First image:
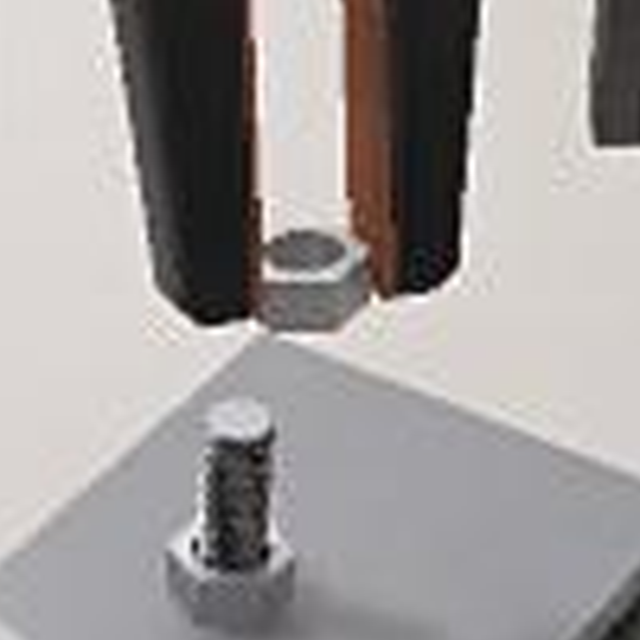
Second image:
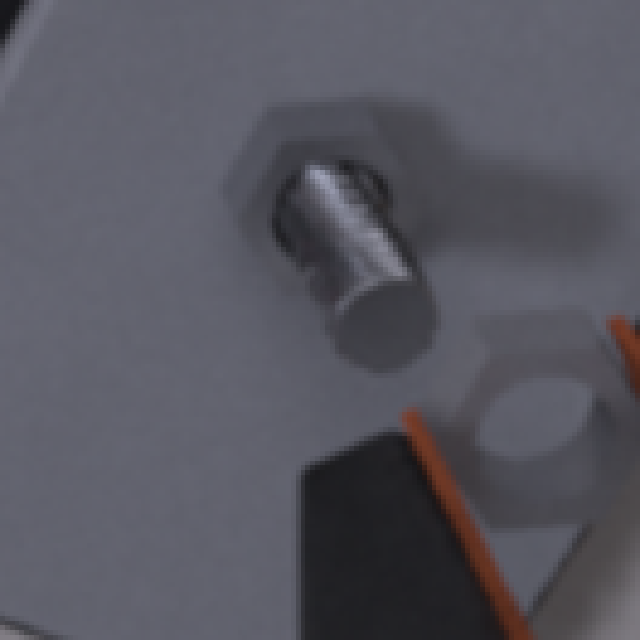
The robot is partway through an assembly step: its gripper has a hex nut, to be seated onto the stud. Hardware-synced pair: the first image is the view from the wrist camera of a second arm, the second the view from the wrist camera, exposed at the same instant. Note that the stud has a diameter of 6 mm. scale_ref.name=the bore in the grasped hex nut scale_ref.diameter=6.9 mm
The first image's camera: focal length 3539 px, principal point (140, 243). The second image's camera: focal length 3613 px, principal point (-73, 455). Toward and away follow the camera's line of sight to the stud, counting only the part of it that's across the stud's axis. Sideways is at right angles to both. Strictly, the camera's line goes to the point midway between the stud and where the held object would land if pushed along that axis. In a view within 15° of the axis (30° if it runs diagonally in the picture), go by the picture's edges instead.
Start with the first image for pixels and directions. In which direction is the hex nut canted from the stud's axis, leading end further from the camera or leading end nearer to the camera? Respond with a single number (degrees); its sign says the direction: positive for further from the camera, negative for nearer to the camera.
-4
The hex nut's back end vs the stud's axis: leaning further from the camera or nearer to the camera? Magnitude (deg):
Further, 4 degrees
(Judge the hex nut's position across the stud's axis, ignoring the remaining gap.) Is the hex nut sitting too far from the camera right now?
Yes
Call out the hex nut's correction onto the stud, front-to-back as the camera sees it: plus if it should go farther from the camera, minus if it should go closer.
-1 mm
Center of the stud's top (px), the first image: (240, 418)
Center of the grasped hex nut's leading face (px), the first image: (302, 305)
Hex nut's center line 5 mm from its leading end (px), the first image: (302, 252)
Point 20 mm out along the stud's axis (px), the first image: (252, 217)
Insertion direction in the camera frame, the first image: [-0.03, 0.84, 0.55]
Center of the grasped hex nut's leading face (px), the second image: (525, 396)
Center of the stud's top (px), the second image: (386, 326)
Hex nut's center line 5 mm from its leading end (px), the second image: (545, 439)
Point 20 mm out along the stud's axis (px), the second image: (478, 515)
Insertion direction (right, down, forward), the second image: [-0.11, -0.49, 0.87]
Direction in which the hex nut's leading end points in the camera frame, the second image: [-0.05, -0.44, 0.90]
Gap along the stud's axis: 11 mm
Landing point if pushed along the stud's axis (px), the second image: (472, 298)
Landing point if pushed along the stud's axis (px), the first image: (295, 413)
